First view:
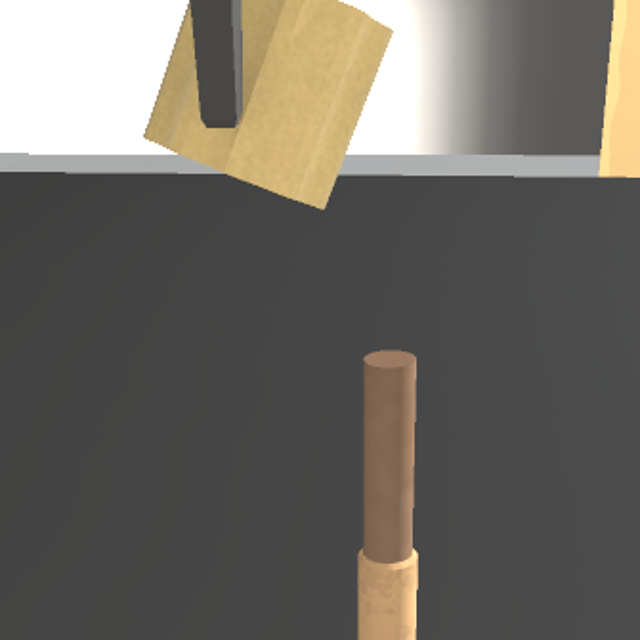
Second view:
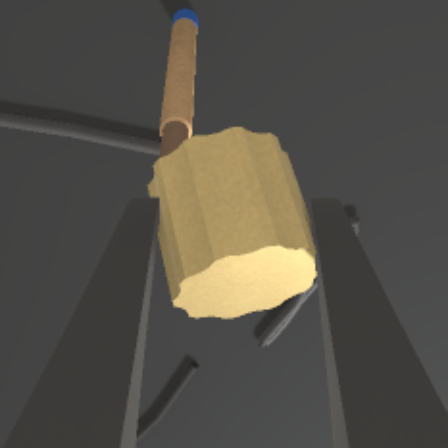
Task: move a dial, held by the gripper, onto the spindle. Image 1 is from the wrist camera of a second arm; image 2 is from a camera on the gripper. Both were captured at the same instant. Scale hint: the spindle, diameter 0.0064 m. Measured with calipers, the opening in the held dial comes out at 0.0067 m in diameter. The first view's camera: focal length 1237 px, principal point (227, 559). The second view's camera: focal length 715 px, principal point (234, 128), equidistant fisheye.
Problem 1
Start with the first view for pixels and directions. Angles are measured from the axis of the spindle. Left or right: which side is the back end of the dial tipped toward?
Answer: Right
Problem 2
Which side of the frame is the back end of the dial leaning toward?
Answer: Right
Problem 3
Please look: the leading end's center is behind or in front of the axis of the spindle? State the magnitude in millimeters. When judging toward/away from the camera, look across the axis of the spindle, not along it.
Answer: Behind, 12.4 mm
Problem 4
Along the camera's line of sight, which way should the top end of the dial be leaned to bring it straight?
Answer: Toward the camera
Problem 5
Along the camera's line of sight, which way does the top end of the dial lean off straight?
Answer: Away from the camera
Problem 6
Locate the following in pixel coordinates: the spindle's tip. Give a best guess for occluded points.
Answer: (390, 358)
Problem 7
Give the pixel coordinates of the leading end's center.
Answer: (234, 173)
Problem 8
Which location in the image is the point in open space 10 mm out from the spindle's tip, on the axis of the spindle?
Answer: (391, 278)
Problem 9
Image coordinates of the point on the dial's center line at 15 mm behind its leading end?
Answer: (278, 51)
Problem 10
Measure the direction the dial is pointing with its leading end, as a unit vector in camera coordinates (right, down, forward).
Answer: [-0.35, 0.88, 0.31]
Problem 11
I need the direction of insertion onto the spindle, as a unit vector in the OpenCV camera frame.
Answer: [0.05, 0.88, 0.48]
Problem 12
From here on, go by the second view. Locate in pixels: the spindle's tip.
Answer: (170, 197)
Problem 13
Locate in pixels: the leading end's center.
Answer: (218, 172)
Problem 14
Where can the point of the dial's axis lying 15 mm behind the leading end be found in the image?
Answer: (239, 248)
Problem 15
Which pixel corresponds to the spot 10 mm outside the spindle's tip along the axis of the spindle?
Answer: (168, 227)
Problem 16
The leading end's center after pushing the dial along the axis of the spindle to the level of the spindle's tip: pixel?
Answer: (217, 113)
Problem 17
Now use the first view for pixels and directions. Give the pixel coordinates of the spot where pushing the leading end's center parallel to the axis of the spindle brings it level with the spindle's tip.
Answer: (242, 331)
